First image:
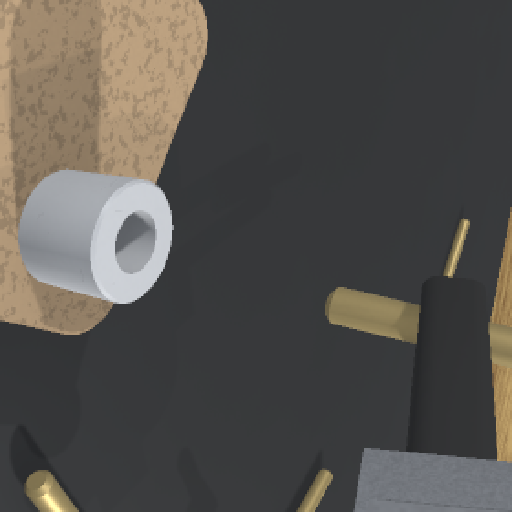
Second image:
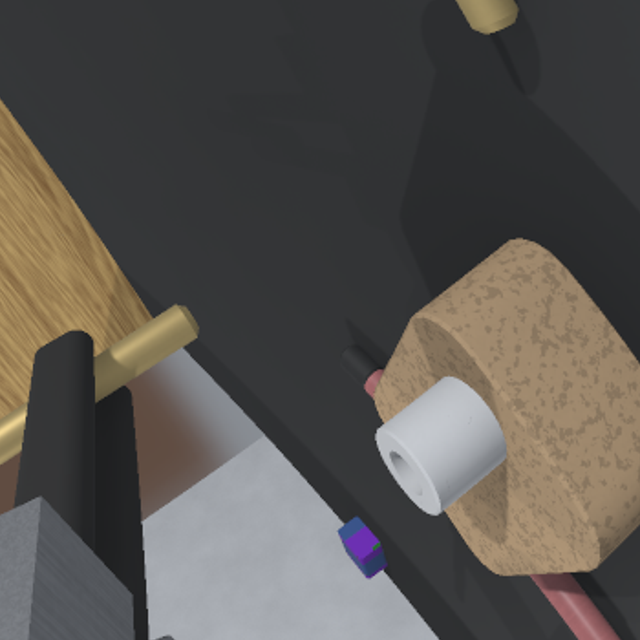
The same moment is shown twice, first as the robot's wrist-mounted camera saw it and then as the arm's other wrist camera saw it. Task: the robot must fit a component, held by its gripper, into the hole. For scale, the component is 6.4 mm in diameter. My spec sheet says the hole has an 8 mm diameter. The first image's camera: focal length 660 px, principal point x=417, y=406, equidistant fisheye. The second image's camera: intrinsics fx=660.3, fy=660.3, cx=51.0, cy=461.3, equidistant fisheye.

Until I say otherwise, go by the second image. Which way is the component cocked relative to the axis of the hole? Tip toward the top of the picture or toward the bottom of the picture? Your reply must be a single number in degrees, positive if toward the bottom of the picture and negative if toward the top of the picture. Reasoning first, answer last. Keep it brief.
Tip at x=192, y=317
30 mm back along its center line: x=39, y=416
If it were straight, that would be at x=43, y=424
The difference has a component of 9.9 px toward the top of the picture
At about 5.93 px/mm, that's 9.9 / 5.93 = 1.7 mm
Its tail end leans asin(1.7 / 30) = 3° that way, so its tip points toward the bottom of the picture
=> +3

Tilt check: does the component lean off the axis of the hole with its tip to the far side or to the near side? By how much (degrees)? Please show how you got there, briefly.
If it were straight, the component would be seen about 82° from end-on
It's seen about 85° from end-on
Its tail end leans 85 - 82 = 3° to the far side, so its tip points to the near side
=> Near side, 3 degrees

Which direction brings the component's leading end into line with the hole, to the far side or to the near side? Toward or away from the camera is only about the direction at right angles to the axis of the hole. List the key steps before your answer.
The second image: tip at x=192, y=317, hole at x=406, y=473
The first image: tip at x=329, y=303, hole at x=136, y=242
Let g be the gap along the axis, d the offset away from the second image's camera, and s the offset downward in the second image
s ≈ -38.8 mm
In the second image it looks 11.8 mm out along the axis: 0.96 g + 0.26 d + 0.05 s = 11.8
In the first image it looks 3.0 mm across the axis (down is positive): -0.94 d - 0.34 s = 3.0
Solving: g = 11.4 mm, d = 10.8 mm
=> Near side

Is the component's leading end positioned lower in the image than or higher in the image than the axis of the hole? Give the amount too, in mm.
Higher, 38.8 mm
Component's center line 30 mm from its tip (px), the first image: x=501, y=345
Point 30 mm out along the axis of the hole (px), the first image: x=358, y=292
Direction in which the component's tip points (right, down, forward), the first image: [-0.96, -0.25, 0.14]
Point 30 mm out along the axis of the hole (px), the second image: x=241, y=592
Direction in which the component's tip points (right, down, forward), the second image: [0.83, -0.53, -0.20]
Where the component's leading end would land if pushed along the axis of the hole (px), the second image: x=247, y=278
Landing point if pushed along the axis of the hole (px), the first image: x=271, y=289
